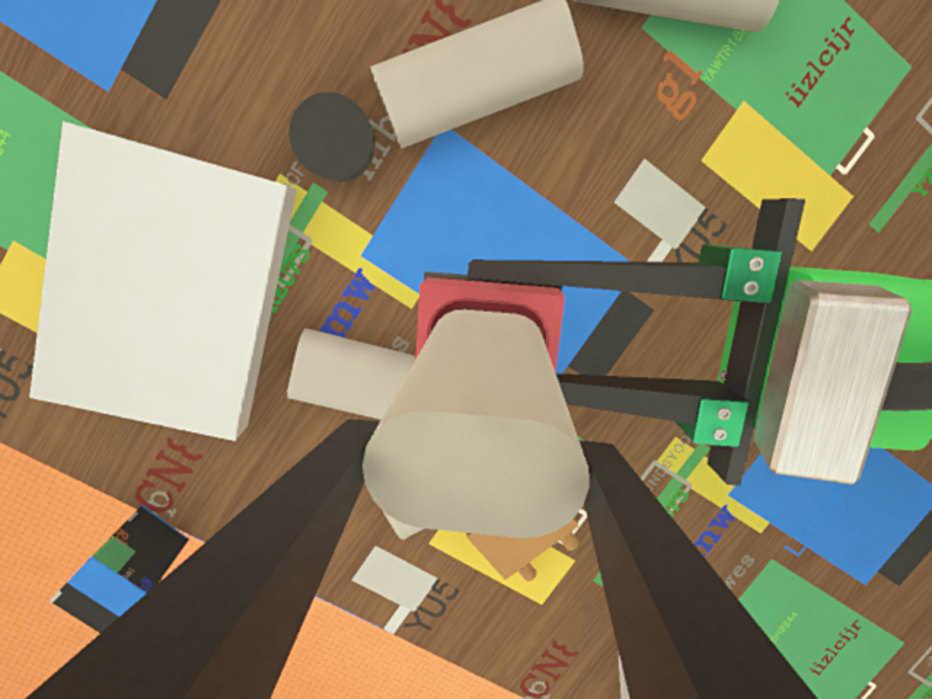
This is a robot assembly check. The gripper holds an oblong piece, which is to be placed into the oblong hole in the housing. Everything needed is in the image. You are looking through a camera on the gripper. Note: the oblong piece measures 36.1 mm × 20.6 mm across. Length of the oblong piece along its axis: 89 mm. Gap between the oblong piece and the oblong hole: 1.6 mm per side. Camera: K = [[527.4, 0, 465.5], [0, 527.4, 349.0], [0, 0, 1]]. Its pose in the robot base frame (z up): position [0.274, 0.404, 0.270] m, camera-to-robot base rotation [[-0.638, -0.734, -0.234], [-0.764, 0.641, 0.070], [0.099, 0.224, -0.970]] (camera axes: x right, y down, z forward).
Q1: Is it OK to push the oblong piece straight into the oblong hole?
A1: Yes. It's lined up and straight, so push it straight in.
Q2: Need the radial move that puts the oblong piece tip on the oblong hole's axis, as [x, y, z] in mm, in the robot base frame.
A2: [0.0, 0.0, 0.0]
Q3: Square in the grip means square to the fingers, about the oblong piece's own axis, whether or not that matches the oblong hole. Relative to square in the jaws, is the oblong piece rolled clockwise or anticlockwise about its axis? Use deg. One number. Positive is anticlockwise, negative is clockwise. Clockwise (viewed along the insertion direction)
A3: 0.0
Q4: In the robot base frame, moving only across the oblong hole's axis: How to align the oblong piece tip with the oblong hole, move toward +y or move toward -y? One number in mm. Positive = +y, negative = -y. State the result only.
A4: 0.0
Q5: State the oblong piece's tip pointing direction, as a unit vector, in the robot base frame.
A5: [-0.08, -0.14, -0.99]
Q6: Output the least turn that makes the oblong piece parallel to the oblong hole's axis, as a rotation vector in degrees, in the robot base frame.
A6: [0, 0, 0]
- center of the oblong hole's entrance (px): (487,338)
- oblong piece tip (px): (487,343)
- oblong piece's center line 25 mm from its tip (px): (485,364)
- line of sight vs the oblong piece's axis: 13.8°
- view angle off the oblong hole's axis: 13.2°
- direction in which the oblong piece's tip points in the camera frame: [0.06, -0.25, 0.97]
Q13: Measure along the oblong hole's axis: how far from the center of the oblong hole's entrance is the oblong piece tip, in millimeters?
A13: Hard to tell when looking along the axis: roughly 0 to 13 mm. A side view would help.
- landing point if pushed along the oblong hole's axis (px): (487,338)
